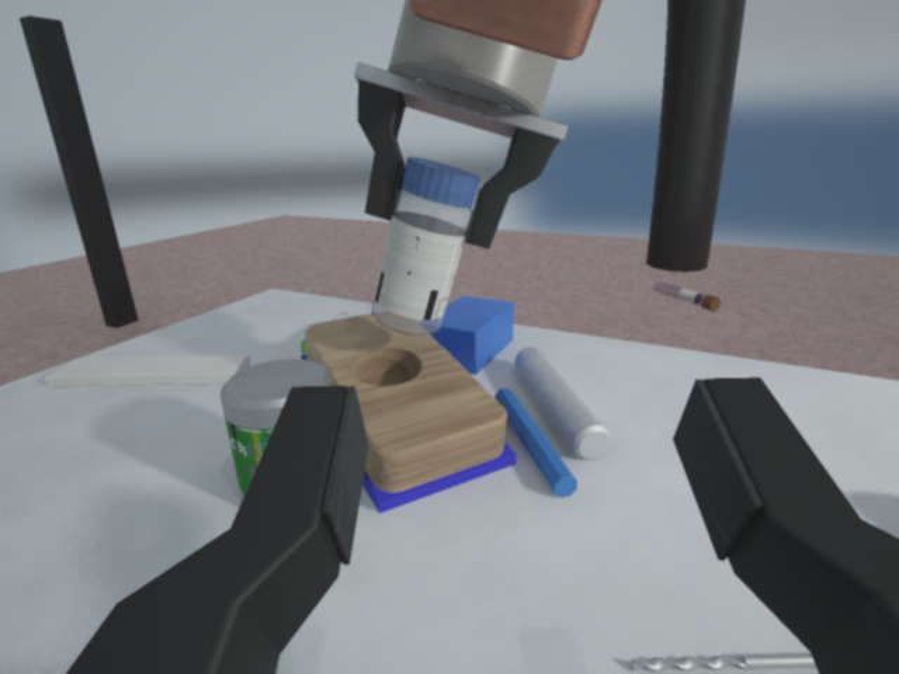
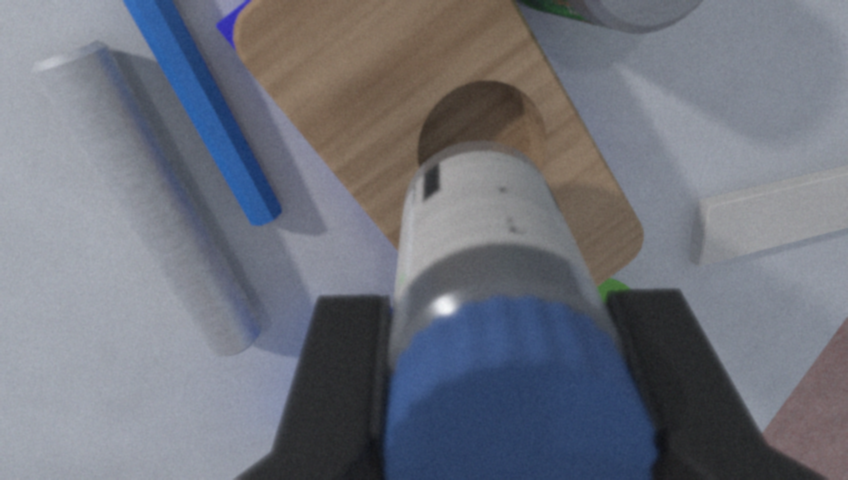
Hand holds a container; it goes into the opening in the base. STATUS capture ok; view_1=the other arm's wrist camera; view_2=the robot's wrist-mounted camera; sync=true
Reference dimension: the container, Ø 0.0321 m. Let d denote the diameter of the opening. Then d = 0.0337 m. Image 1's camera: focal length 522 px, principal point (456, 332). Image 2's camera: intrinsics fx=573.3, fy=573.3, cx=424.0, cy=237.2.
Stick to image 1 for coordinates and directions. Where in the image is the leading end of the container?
(405, 321)
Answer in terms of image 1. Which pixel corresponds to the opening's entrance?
(385, 365)
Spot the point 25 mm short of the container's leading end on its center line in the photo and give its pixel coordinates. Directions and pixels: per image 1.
(418, 270)
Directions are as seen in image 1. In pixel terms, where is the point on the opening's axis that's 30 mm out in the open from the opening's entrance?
(384, 306)
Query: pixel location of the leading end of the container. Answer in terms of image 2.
(476, 207)
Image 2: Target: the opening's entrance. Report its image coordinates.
(483, 149)
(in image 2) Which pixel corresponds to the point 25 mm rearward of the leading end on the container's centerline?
(486, 264)
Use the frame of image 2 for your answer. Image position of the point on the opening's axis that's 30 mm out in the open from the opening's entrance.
(527, 181)
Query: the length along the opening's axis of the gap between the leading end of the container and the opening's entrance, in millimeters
19.4
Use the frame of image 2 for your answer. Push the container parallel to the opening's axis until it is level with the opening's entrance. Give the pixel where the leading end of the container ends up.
(454, 183)
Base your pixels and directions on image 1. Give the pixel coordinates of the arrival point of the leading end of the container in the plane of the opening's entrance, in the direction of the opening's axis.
(405, 357)
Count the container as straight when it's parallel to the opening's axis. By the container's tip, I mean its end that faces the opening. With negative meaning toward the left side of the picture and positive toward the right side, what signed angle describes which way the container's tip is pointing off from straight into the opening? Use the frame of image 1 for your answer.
-13°
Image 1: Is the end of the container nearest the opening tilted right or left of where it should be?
left
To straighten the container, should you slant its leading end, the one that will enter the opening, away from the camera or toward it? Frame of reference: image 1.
away
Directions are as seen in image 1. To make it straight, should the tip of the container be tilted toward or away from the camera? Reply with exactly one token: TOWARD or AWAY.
AWAY
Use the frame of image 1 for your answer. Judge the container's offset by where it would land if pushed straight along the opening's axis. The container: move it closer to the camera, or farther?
Closer
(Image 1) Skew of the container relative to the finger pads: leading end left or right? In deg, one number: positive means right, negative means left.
0
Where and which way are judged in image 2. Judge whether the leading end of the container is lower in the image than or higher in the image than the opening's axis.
Lower
